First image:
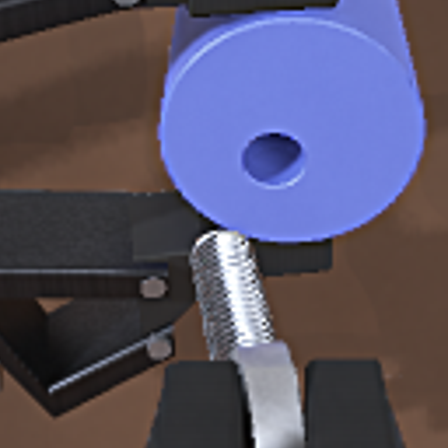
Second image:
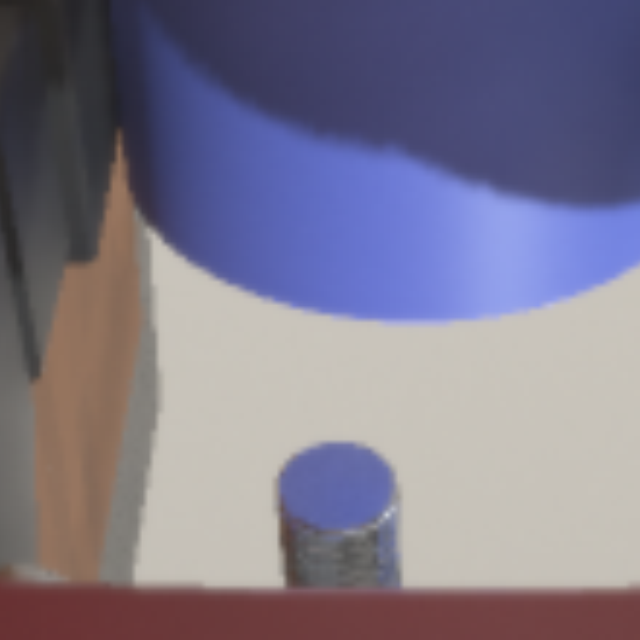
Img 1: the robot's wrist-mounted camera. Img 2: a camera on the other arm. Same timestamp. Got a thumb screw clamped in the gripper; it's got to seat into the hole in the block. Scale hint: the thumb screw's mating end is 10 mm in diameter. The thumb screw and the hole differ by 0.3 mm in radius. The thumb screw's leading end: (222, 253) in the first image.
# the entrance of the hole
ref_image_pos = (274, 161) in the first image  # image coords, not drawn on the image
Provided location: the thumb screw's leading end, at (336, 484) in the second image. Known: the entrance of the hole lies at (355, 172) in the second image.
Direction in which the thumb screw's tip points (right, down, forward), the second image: [0.00, -0.83, -0.56]
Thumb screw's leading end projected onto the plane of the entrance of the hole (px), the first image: (225, 170)
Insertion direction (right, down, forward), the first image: [-0.04, -0.72, 0.69]
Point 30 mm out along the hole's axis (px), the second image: (361, 469)
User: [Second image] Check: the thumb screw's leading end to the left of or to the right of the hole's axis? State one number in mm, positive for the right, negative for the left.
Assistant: -2.1
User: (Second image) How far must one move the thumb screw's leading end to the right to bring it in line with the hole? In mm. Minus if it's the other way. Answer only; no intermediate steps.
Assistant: 2.1
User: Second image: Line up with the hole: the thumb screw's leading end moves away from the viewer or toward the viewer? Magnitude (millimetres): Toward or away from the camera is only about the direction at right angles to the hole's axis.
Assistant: 8.3 mm away
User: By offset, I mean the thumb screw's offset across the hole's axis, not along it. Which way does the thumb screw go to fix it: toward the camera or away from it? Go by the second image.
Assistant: Away from the camera, 8.3 mm.
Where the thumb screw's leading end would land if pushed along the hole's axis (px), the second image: (328, 236)
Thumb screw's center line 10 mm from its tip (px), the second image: (340, 560)
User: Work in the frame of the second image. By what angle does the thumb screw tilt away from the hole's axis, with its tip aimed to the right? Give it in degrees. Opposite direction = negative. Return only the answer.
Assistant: -0.7
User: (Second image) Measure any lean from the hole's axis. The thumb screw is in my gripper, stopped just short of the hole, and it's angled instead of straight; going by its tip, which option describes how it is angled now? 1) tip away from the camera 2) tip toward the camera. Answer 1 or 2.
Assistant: 2
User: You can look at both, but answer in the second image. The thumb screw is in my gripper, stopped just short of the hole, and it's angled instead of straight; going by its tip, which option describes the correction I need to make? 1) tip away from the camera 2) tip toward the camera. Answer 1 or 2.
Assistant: 1
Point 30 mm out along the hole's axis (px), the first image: (277, 266)
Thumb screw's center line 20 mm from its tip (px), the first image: (240, 335)
